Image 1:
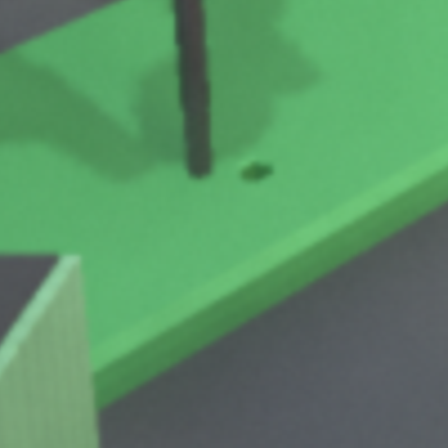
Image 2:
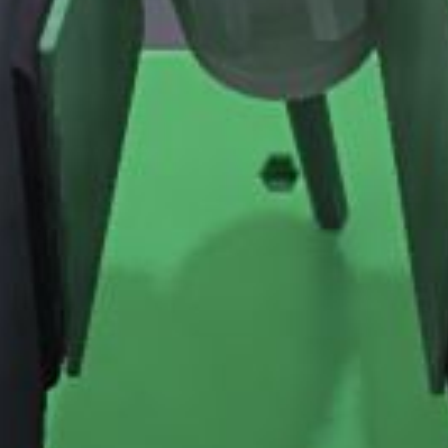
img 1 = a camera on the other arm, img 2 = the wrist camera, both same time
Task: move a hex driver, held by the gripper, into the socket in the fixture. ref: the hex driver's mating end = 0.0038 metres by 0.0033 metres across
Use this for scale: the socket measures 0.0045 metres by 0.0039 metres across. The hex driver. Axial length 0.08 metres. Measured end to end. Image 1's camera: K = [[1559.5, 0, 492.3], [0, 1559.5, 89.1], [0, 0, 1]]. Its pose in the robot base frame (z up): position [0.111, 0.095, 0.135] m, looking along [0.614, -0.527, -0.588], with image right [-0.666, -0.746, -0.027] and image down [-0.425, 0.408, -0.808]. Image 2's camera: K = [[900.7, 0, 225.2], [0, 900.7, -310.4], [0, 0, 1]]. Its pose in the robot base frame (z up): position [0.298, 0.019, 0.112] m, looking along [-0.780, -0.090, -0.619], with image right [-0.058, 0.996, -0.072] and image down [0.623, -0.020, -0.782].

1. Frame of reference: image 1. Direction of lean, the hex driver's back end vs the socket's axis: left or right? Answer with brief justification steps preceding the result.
Tip at x=200, y=171
20 mm back along its center line: x=191, y=39
If it were straight, that would be at x=177, y=45
The difference has a component of 14.1 px right
At about 8.26 px/mm, that's 14.1 / 8.26 = 1.7 mm
Its back end leans asin(1.7 / 20) = 5° that way, so its tip points left
Answer: right
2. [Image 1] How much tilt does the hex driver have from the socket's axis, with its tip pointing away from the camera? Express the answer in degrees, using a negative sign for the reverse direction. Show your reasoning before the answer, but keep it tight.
Tip at x=200, y=171
20 mm back along its center line: x=191, y=39
If it were straight, that would be at x=177, y=45
The difference has a component of 3.8 px away from the camera
At about 4.45 px/mm, that's 3.8 / 4.45 = 0.9 mm
Its back end leans asin(0.9 / 20) = 3° that way, so its tip points towards the camera
Answer: -3
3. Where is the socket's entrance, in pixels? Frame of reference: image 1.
x=254, y=169
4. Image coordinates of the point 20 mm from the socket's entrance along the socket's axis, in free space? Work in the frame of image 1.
x=235, y=43
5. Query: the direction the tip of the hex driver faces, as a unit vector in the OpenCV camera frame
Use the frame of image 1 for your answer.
[-0.05, 0.84, 0.54]
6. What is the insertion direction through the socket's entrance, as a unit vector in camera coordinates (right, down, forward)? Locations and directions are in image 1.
[0.03, 0.81, 0.59]
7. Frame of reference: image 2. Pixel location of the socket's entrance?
x=279, y=173
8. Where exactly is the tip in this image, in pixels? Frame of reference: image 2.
x=331, y=215
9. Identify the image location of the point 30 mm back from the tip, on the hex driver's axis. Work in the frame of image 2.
x=298, y=67
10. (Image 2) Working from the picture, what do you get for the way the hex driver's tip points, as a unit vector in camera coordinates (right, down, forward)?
[0.17, 0.78, 0.61]
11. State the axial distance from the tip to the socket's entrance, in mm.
0.3 mm
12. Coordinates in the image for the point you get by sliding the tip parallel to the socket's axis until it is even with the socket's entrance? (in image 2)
x=331, y=216
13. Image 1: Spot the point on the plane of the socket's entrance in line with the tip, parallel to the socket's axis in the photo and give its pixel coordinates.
x=200, y=173
